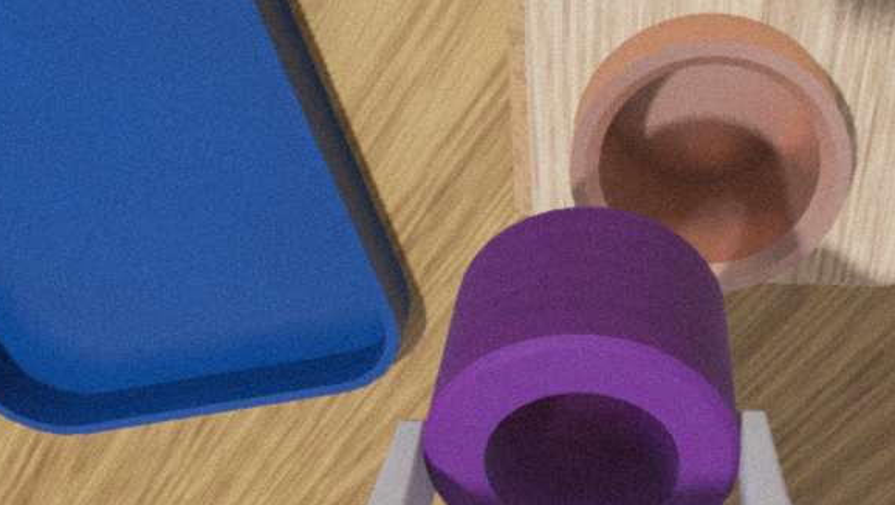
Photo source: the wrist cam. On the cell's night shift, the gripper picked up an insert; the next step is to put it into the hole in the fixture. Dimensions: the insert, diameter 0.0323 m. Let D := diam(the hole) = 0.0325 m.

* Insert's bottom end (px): [591, 323]
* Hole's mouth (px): [710, 177]
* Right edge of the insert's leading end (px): [725, 321]
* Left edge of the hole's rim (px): [598, 179]
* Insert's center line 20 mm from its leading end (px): [584, 438]
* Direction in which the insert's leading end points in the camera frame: [-0.02, -0.63, 0.78]
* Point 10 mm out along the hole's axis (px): [714, 213]
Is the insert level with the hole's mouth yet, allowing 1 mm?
No
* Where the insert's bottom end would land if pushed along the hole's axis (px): [600, 187]
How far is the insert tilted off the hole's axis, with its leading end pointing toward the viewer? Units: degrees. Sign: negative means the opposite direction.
0
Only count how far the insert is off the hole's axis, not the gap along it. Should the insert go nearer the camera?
Yes
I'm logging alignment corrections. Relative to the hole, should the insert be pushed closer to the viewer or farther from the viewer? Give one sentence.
It should be pushed closer to the viewer.
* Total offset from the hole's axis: 16.0 mm
